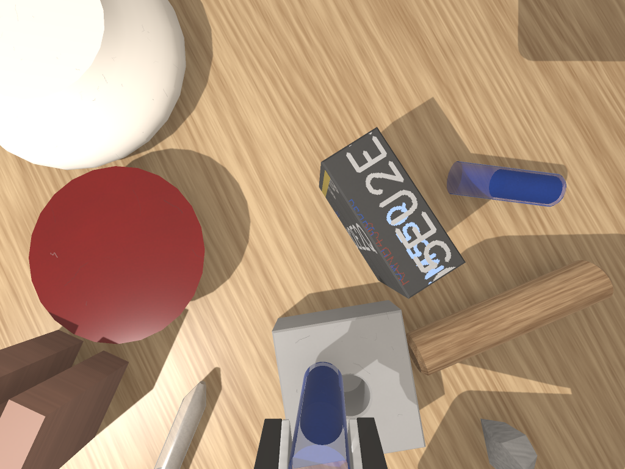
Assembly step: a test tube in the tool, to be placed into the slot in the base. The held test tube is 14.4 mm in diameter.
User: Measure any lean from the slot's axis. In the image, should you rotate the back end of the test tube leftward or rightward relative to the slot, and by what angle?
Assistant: Rightward, 3°

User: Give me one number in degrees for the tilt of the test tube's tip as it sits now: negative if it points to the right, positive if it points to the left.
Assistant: -3°

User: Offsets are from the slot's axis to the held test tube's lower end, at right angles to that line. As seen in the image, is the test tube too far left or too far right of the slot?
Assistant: Too far left

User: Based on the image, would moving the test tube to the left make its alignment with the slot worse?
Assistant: Yes

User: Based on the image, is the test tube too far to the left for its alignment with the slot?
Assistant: Yes

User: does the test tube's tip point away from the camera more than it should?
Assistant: no

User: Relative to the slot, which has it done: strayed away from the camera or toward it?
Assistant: toward

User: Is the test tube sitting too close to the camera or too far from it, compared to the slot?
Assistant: Too close
